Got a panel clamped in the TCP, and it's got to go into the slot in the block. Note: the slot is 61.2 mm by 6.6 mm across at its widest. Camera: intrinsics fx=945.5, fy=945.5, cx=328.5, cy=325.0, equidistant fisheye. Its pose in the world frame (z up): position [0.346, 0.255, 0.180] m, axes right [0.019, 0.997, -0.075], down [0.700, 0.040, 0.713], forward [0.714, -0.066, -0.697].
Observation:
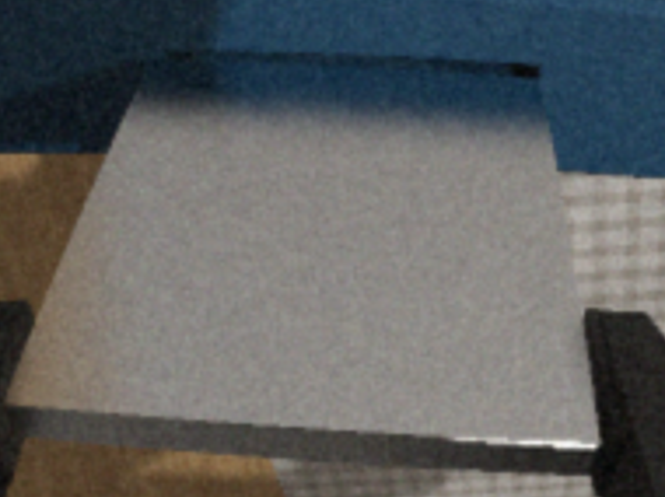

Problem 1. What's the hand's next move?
It's lined up and straight, so guide it straight in.
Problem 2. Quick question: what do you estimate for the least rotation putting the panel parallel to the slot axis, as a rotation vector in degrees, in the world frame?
[0, 1, 0]
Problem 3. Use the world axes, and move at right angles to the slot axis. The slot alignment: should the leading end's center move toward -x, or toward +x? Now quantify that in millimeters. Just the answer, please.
0 mm
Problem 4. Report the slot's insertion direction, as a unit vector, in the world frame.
[0.00, 0.00, -1.00]
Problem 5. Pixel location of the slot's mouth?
(343, 72)
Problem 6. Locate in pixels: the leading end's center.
(343, 80)
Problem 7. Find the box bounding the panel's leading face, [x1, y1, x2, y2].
[150, 60, 539, 107]
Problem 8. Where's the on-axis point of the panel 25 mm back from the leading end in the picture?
(330, 175)
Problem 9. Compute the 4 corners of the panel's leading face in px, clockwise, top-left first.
(150, 60), (539, 78), (535, 107), (154, 89)
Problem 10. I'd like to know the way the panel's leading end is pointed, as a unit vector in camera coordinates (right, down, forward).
[0.08, -0.71, 0.70]
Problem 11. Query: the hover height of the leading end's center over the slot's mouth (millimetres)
3
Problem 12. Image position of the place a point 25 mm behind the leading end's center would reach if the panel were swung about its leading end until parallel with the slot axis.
(331, 177)
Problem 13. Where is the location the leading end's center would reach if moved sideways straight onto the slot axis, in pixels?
(342, 81)
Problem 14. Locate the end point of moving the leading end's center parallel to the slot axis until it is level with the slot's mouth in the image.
(344, 71)
